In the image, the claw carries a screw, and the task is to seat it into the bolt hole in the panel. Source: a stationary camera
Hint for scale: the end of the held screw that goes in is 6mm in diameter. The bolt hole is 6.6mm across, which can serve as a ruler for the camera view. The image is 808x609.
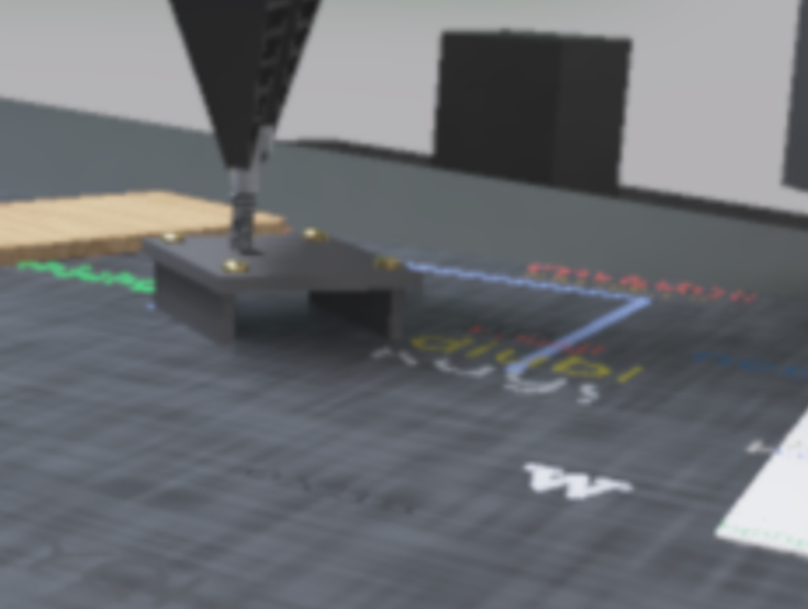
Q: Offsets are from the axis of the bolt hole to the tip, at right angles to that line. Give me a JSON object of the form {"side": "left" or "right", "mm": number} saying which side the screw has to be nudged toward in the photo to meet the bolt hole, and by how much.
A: {"side": "right", "mm": 2.2}
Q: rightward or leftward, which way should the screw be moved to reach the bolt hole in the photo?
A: rightward
